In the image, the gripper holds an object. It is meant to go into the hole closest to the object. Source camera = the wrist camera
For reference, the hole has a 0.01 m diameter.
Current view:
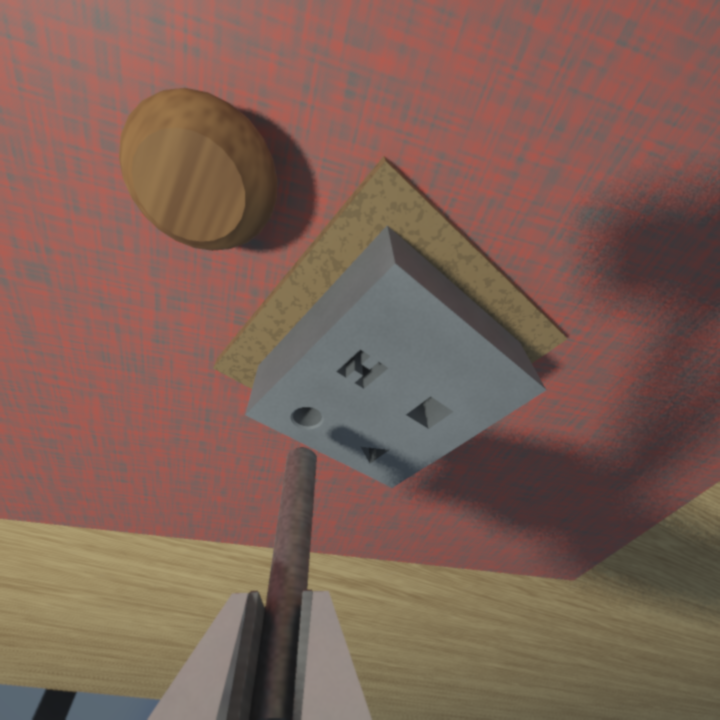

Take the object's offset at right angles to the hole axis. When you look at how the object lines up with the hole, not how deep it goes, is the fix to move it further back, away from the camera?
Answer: Yes
